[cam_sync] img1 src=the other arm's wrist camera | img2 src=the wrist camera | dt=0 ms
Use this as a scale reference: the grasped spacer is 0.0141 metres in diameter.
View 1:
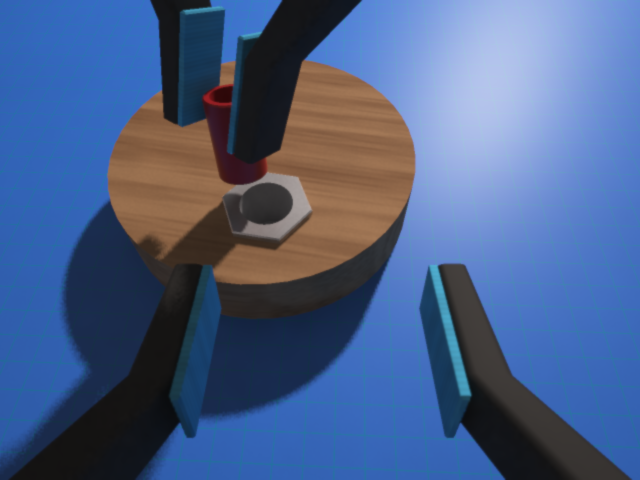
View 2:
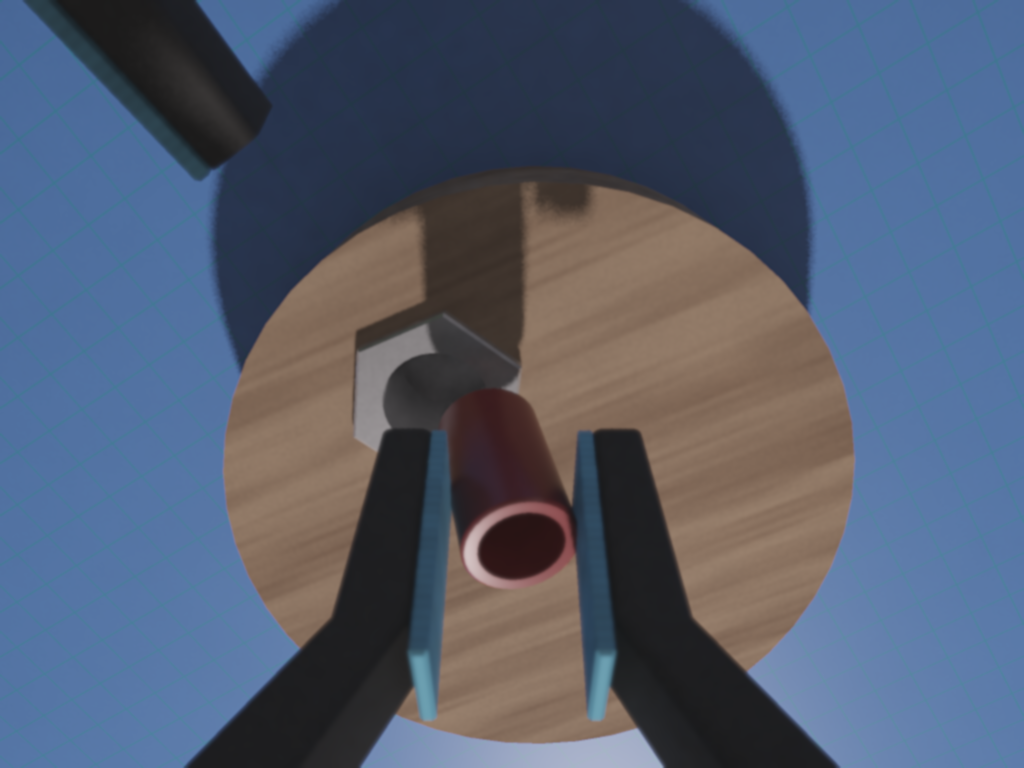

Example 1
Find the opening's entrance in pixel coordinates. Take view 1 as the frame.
(266, 203)
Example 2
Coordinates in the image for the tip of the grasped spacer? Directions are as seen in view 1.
(243, 171)
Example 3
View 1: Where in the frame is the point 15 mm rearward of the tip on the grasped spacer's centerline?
(234, 123)
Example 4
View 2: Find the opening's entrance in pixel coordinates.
(435, 403)
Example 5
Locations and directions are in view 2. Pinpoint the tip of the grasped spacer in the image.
(488, 431)
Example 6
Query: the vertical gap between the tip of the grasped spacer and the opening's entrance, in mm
8.2
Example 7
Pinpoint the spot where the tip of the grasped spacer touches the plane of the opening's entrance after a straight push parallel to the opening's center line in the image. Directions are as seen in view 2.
(489, 408)
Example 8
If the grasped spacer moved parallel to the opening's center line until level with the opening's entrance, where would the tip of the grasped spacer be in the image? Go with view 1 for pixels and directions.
(247, 189)
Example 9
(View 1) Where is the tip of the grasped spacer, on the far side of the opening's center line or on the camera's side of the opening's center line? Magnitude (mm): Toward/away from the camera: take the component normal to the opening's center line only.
6.3 mm to the far side
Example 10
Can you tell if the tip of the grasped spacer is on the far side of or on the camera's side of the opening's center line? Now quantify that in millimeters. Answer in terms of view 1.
6.3 mm to the far side
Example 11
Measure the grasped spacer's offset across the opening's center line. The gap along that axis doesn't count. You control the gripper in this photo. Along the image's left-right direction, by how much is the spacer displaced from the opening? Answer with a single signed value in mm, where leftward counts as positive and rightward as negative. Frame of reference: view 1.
+4.9 mm
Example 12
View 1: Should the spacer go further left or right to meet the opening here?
right
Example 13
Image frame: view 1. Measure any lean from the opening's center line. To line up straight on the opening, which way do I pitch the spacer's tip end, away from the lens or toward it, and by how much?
Away from the lens, 16°
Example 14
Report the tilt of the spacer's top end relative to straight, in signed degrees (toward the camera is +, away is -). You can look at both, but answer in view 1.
-16°
